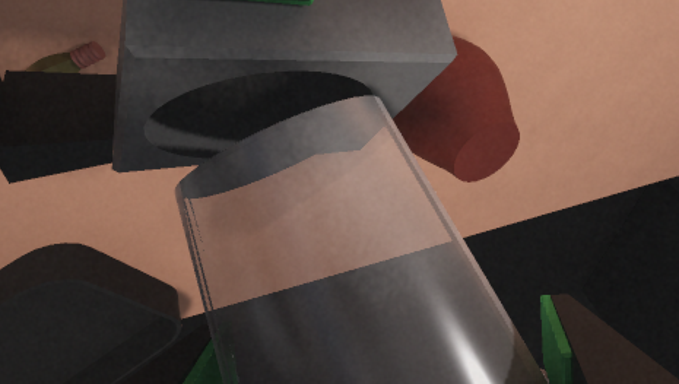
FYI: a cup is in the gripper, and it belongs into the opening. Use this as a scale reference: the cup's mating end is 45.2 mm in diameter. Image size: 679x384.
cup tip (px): (287, 145)
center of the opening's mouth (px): (268, 120)
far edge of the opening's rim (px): (273, 153)
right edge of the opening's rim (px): (373, 104)
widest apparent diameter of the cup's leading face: 225 px
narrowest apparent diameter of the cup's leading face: 42 px
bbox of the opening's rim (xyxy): [144, 71, 373, 158]
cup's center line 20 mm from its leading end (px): (323, 231)
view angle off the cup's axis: 78.7°
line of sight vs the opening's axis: 68.2°
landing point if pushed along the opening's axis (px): (282, 107)
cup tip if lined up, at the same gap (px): (272, 158)

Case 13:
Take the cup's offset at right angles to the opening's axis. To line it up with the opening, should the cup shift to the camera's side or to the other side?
the other side

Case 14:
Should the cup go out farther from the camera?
Yes

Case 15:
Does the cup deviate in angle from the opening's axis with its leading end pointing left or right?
left

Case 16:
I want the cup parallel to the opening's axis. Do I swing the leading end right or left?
right

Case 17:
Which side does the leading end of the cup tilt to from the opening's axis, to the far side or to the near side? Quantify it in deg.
6.9° to the near side

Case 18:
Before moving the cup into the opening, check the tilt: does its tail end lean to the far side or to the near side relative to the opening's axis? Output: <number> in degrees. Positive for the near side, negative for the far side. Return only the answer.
-6.9
